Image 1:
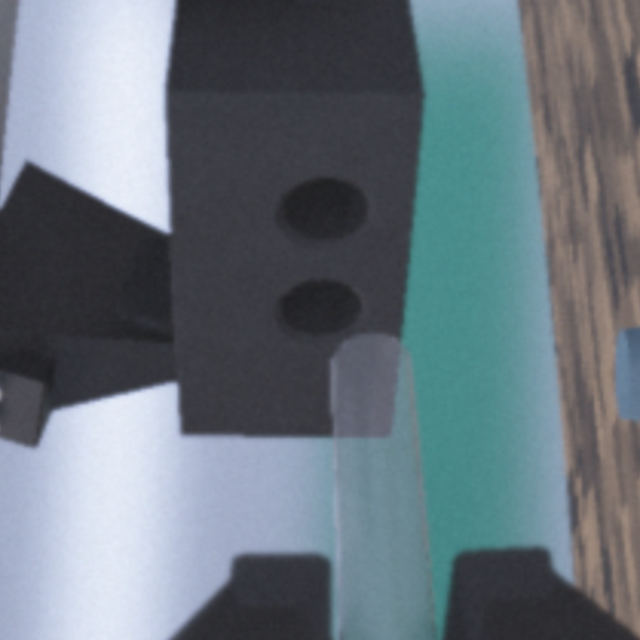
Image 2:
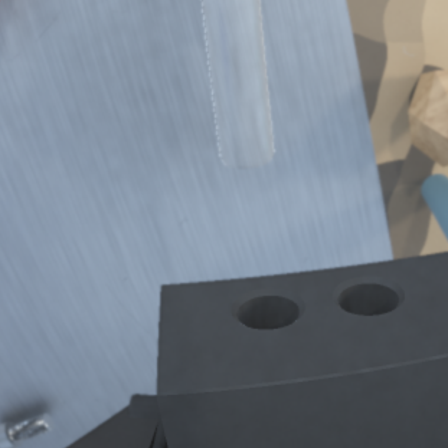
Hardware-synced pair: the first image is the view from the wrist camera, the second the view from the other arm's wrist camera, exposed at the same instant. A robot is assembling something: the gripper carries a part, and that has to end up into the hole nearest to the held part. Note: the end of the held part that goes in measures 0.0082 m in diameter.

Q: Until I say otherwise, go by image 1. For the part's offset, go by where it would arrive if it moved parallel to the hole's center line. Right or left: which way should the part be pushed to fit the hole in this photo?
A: It should be pushed to the left.
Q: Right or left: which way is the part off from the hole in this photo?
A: It's off to the right.
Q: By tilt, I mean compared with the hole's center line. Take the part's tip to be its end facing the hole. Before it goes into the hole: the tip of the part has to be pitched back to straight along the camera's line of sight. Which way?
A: Toward the lens
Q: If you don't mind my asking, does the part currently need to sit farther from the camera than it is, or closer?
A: farther
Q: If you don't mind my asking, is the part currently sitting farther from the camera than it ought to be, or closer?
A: closer
